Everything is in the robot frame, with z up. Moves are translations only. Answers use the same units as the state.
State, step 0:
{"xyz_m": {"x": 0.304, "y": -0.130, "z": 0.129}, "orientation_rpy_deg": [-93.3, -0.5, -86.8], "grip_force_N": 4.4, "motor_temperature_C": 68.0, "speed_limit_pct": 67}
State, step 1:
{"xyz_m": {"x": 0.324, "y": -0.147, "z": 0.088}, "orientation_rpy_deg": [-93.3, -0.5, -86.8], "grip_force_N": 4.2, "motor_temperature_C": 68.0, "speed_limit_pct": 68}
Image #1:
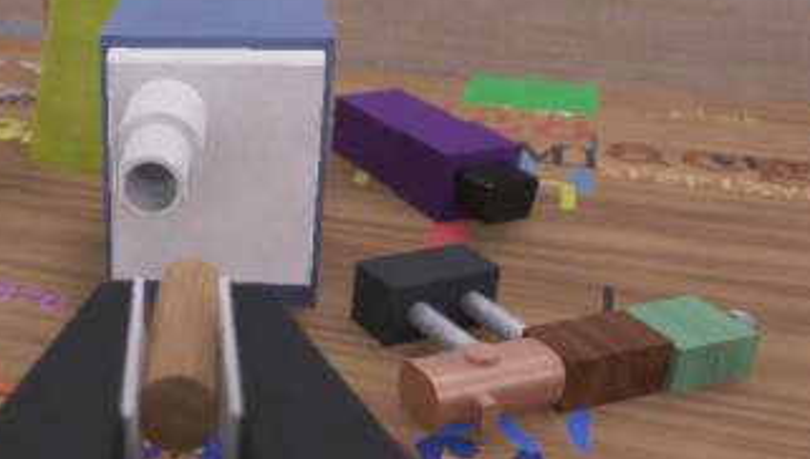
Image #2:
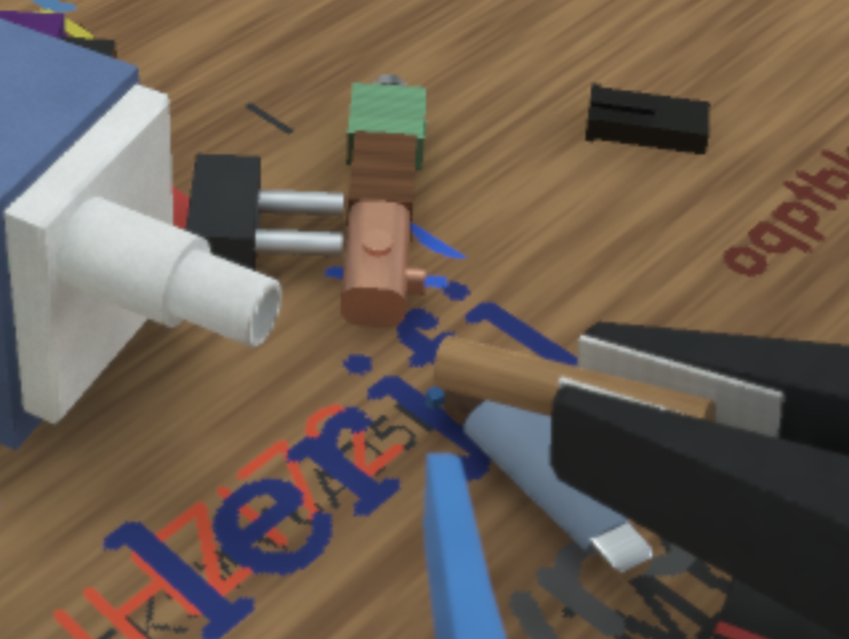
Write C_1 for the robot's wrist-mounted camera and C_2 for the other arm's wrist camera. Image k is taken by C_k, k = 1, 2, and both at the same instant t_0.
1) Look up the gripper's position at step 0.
{"x": 0.304, "y": -0.130, "z": 0.129}
